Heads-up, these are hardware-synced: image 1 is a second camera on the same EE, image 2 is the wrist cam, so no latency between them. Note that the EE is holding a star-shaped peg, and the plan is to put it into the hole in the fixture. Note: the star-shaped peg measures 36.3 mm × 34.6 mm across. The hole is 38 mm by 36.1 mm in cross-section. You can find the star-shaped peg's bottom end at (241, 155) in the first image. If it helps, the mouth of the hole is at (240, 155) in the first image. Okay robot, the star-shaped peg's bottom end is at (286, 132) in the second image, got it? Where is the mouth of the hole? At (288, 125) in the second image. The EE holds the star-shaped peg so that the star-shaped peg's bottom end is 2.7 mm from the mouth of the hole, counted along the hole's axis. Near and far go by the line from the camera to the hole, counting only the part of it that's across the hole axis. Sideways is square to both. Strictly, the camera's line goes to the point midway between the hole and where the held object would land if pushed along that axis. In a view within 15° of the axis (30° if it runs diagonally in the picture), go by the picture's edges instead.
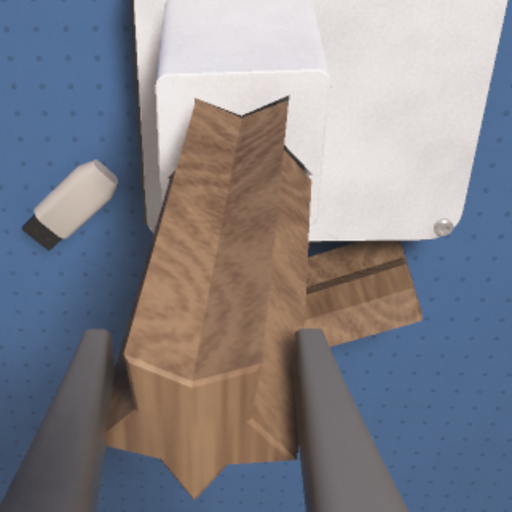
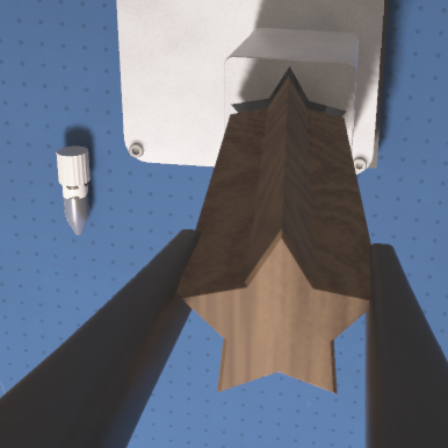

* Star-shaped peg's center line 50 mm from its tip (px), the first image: (221, 265)
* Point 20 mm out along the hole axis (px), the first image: (242, 195)
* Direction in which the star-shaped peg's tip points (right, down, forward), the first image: [0.18, -0.65, 0.74]
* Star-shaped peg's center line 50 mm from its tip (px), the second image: (284, 200)
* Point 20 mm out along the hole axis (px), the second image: (280, 146)
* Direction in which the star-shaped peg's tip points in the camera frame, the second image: [-0.03, -0.34, 0.94]
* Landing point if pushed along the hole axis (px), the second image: (287, 129)
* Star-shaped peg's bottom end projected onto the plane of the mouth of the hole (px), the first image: (240, 150)
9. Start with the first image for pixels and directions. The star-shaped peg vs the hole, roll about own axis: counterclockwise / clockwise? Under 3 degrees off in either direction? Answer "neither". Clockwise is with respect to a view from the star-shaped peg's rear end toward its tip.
neither
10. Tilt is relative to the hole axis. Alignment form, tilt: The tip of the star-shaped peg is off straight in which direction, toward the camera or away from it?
The tip is off straight by 2° away from the camera.
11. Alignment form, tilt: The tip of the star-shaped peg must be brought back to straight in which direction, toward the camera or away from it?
The tip must be brought back 2° toward the camera.
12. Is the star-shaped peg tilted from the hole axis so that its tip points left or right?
Right
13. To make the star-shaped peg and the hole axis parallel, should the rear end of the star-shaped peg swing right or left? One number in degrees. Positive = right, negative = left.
+6
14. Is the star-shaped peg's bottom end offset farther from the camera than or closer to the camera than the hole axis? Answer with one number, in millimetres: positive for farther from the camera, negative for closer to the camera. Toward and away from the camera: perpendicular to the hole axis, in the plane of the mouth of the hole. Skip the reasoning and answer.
-1.4
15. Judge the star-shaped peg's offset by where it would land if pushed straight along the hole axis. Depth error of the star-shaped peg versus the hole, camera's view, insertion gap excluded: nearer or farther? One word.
nearer
